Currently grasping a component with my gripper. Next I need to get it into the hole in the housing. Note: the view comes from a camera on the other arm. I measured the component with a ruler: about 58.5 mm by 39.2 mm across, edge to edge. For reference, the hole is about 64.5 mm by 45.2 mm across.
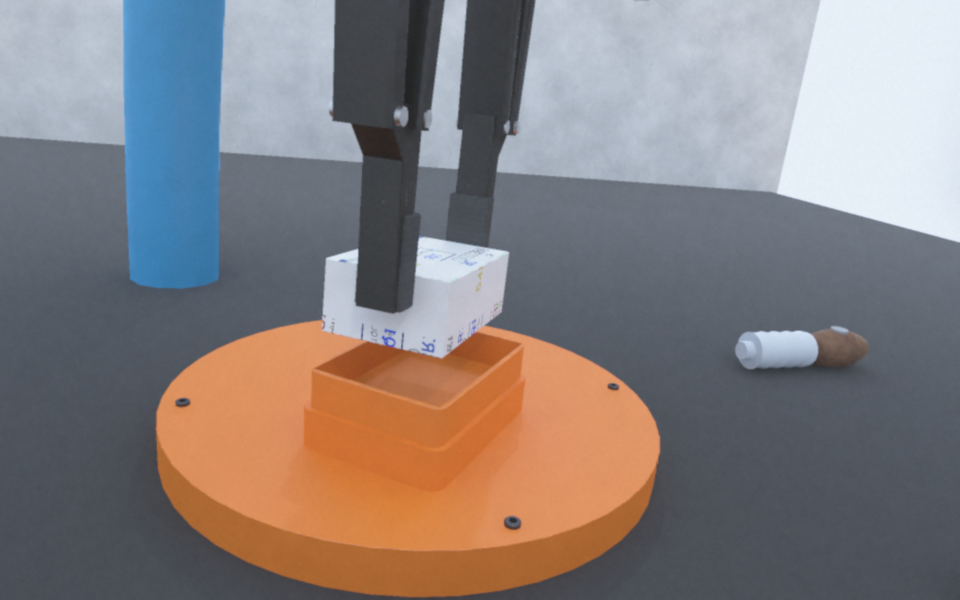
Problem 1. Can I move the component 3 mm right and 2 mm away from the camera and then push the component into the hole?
No. Swing the component's upper end 2° toward the camera, pivoting on its bottom. Twist it 6° clockwise, as seen from its upper end. Then make that move, and push it straight in.
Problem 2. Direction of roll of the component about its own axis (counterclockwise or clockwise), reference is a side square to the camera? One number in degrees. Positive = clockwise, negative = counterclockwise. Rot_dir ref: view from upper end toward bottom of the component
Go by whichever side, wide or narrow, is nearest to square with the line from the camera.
+22
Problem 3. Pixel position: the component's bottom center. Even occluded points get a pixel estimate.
[420, 321]
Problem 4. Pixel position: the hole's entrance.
[426, 354]
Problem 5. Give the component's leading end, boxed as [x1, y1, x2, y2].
[321, 292, 501, 358]
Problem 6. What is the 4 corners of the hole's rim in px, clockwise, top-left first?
[313, 368], [417, 316], [522, 343], [439, 407]
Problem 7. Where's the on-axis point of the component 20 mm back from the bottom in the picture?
[425, 262]
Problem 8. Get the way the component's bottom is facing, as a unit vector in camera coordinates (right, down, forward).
[-0.12, 0.96, 0.26]
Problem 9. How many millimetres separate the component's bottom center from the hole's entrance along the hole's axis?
13 mm
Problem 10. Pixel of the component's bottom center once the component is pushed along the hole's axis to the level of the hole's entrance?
[417, 356]
